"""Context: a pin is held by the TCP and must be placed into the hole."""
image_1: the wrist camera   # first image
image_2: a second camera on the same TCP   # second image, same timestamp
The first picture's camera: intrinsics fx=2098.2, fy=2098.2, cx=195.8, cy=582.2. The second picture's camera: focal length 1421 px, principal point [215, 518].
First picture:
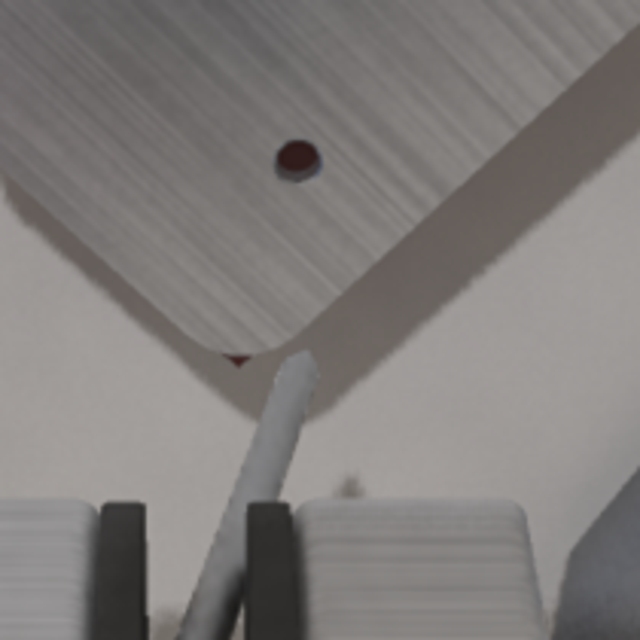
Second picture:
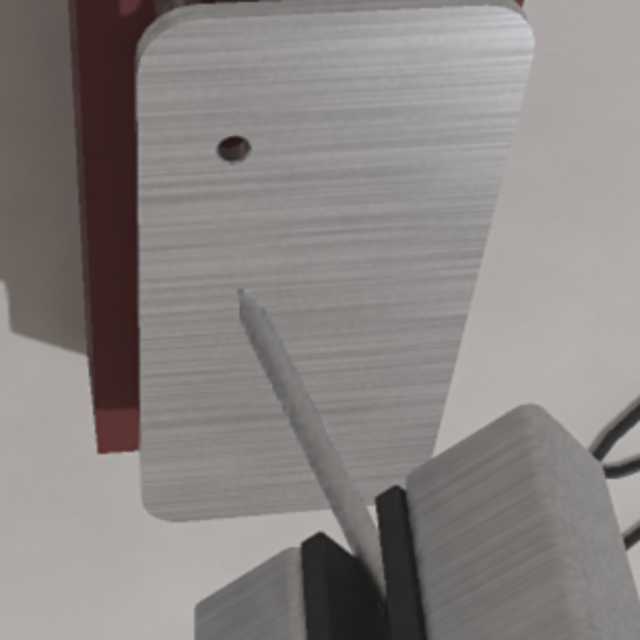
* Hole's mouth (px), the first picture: [298, 162]
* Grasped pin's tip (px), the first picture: [307, 352]
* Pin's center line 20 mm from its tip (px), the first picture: [264, 468]
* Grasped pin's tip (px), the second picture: [240, 290]
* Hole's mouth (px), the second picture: [233, 150]
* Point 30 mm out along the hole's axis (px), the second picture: [276, 348]
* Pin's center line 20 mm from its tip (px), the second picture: [310, 431]
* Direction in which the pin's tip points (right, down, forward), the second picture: [-0.30, -0.73, 0.62]
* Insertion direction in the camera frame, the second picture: [-0.13, -0.80, 0.59]
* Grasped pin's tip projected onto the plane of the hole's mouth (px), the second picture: [207, 125]
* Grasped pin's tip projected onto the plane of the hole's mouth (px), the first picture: [293, 217]
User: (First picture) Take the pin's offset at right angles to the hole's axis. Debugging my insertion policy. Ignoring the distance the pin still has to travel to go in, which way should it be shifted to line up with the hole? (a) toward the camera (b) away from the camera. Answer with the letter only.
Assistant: a
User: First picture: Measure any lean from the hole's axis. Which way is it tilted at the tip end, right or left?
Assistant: right
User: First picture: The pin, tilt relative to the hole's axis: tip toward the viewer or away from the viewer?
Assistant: Away
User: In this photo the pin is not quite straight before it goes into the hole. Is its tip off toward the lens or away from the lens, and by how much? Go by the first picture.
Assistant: Away from the lens, 5°
